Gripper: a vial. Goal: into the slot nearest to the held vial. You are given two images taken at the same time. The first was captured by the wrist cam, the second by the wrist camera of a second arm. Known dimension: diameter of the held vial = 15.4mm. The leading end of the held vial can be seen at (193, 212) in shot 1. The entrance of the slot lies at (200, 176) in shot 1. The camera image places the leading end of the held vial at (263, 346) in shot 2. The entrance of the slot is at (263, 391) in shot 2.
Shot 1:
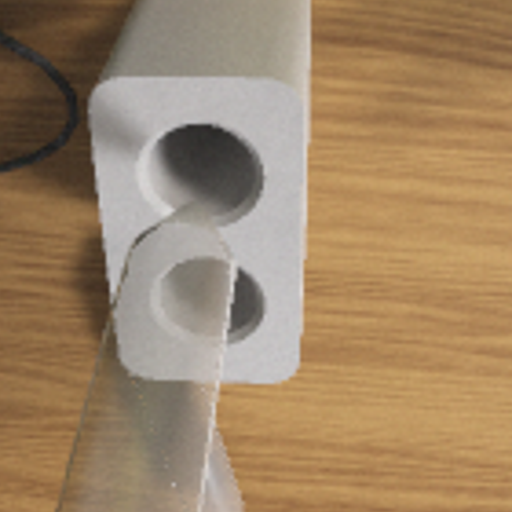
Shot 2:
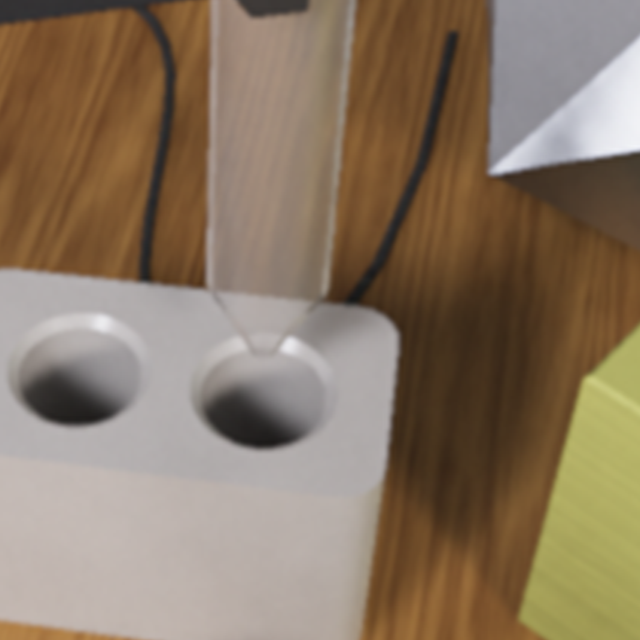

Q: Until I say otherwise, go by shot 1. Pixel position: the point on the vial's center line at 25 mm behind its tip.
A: (169, 319)
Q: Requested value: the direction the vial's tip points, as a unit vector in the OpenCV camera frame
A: [0.02, -0.66, 0.75]
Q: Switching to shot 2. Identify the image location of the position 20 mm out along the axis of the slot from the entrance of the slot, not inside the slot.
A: (268, 296)
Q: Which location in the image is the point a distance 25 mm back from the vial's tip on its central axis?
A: (271, 217)
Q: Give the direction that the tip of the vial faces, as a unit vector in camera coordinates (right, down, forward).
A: [0.05, 0.62, 0.79]
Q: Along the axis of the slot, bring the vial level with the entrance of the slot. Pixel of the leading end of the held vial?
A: (261, 391)
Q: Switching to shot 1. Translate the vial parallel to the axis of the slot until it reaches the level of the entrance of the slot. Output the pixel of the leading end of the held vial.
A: (201, 178)
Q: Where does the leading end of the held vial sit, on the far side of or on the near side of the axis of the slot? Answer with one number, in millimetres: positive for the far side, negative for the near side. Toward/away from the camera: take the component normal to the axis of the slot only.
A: +0.3
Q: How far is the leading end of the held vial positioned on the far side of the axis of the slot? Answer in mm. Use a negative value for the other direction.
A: +0.3
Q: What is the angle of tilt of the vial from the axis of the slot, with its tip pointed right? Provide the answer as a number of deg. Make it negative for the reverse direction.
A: +1
